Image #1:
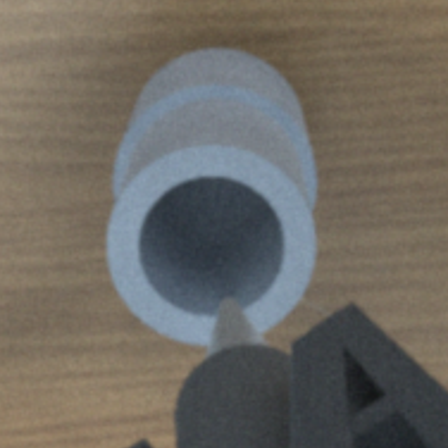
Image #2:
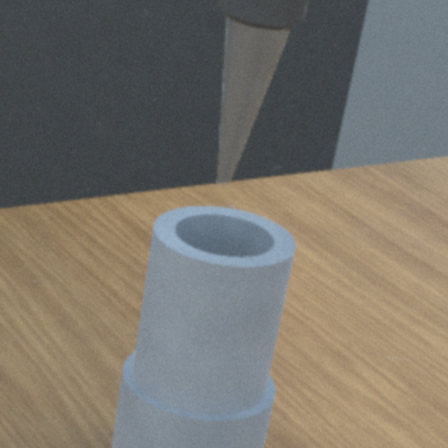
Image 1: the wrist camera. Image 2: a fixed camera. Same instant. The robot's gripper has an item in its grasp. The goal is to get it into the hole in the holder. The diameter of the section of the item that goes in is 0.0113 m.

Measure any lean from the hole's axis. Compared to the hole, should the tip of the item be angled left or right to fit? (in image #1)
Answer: Right.

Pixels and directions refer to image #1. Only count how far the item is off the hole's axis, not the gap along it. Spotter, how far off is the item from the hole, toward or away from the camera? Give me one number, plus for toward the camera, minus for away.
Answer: -4 mm

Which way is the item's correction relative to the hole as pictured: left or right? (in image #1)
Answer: Left
